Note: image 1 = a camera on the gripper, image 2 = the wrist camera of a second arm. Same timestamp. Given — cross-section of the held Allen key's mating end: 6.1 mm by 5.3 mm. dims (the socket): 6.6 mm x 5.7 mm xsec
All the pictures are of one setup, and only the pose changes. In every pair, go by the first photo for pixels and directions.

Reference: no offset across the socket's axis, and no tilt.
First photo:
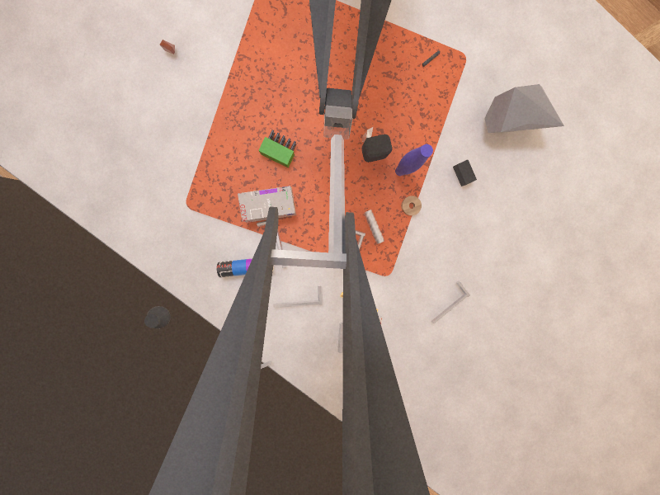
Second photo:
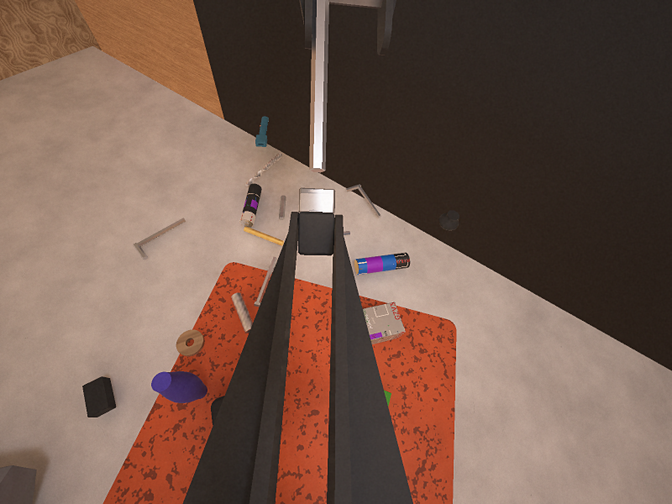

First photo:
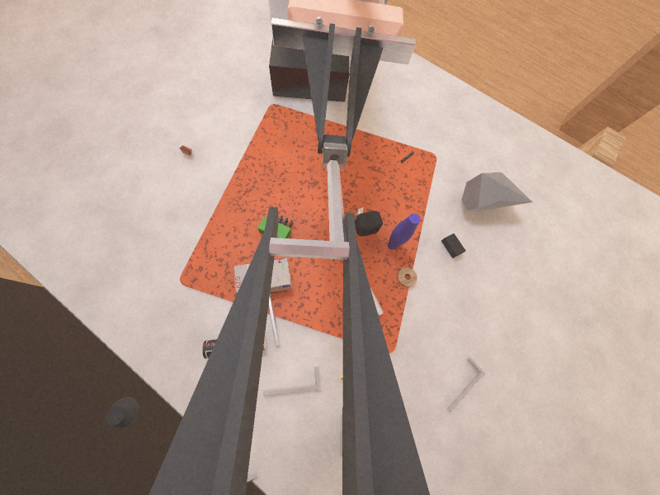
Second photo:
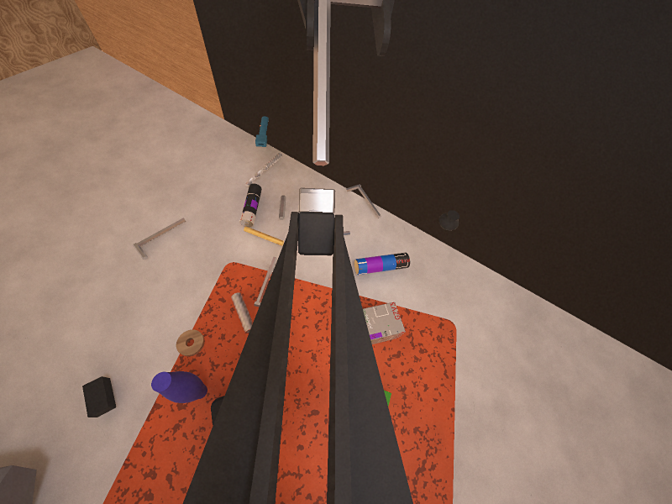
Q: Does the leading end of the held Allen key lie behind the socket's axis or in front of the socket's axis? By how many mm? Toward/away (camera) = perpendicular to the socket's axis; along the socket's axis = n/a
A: in front, 1.2 mm
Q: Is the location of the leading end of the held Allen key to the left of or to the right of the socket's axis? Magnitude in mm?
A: left, 1.1 mm
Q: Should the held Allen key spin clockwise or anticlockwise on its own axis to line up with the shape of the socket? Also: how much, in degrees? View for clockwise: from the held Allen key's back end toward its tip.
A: 0.0°
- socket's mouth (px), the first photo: [334, 159]

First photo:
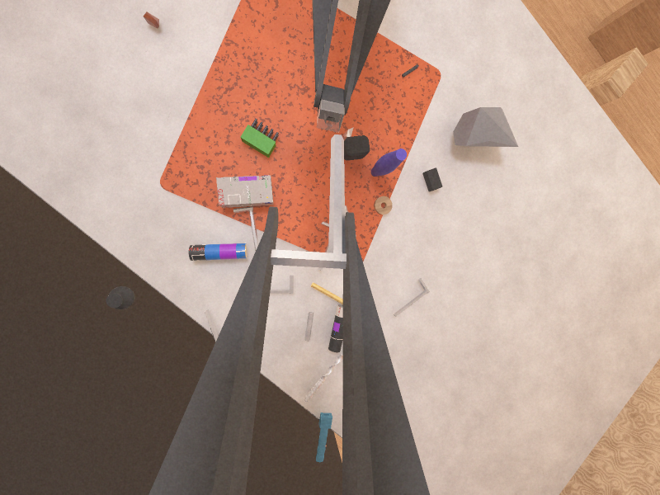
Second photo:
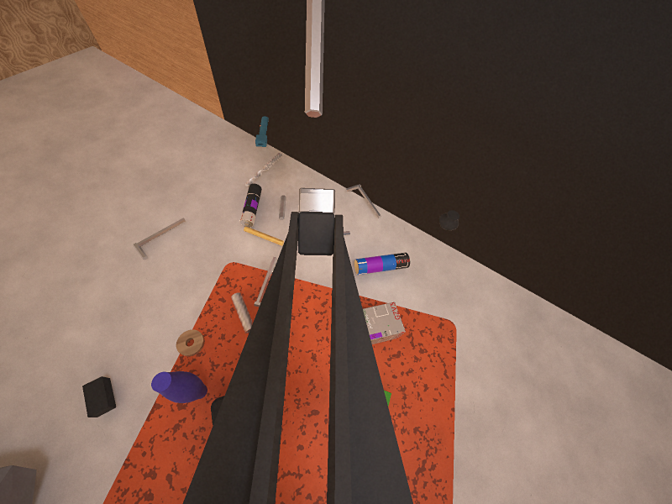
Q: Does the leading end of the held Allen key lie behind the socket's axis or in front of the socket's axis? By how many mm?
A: in front, 8.2 mm
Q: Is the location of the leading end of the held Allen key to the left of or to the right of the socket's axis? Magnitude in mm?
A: right, 3.9 mm
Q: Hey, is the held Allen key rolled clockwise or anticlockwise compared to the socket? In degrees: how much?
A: anticlockwise, 7.8°
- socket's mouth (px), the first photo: [330, 121]

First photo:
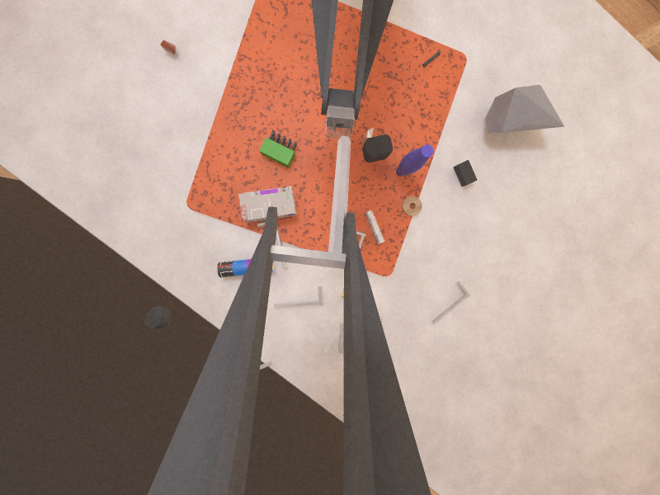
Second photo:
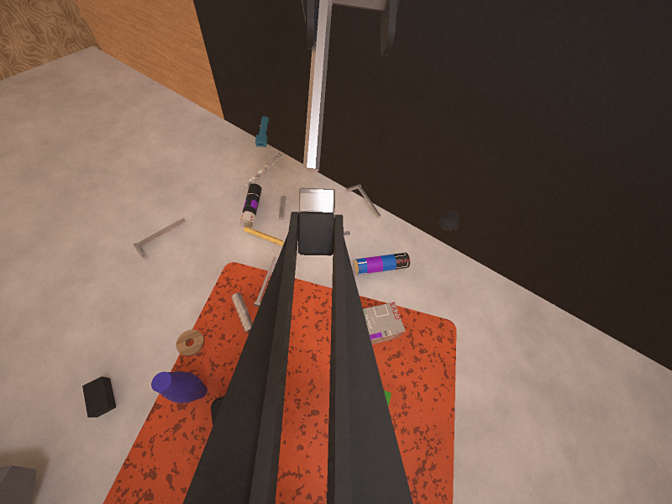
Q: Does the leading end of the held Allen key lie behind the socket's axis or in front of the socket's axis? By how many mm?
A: behind, 0.7 mm
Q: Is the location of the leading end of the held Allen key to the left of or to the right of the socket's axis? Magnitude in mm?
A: right, 2.3 mm
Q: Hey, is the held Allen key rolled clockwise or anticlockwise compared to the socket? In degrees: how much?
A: clockwise, 0.8°
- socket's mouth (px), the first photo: [339, 128]

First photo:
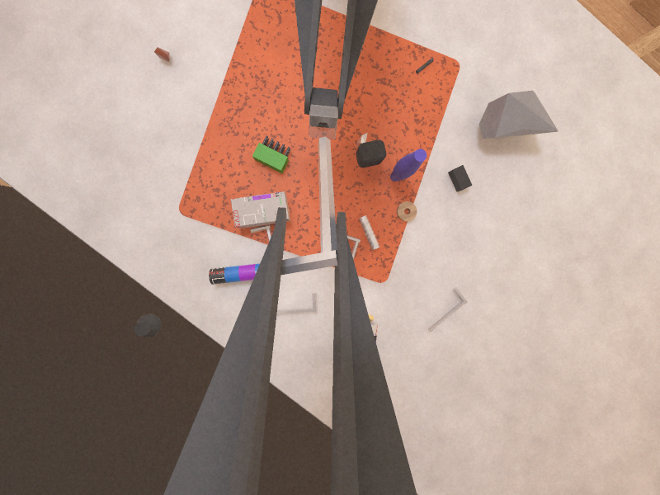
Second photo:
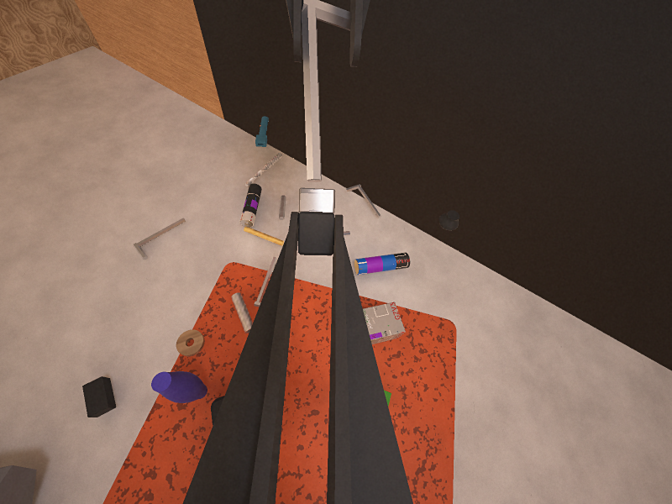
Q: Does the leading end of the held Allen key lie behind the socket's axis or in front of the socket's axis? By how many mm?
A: behind, 4.0 mm
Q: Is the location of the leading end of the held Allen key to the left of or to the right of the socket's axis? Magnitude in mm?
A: right, 0.8 mm
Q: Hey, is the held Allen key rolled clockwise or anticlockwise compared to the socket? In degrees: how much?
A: anticlockwise, 21.1°
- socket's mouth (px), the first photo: [322, 128]

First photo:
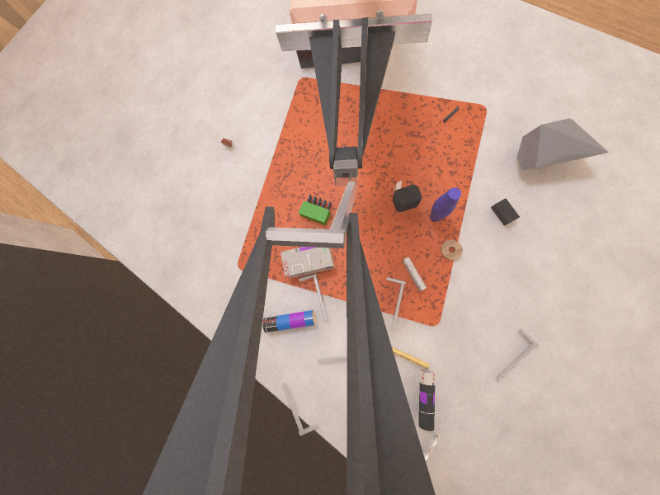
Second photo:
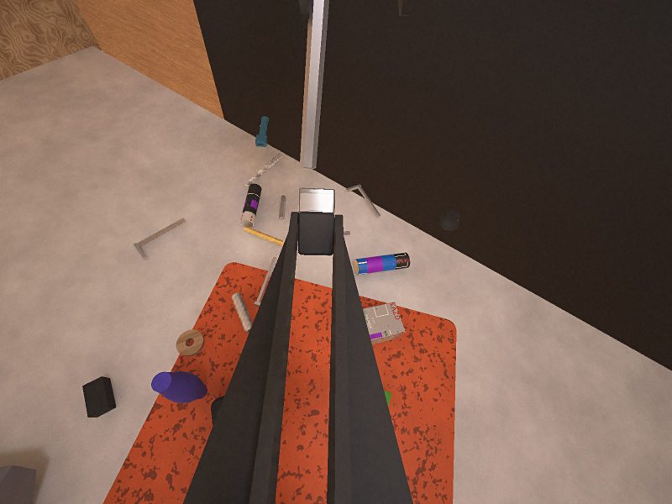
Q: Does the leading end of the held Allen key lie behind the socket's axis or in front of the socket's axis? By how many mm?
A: in front, 0.5 mm
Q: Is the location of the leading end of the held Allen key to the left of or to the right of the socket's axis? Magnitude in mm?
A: right, 3.6 mm
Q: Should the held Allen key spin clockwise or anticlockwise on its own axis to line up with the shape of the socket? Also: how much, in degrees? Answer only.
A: anticlockwise, 1.6°
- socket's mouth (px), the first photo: [345, 177]
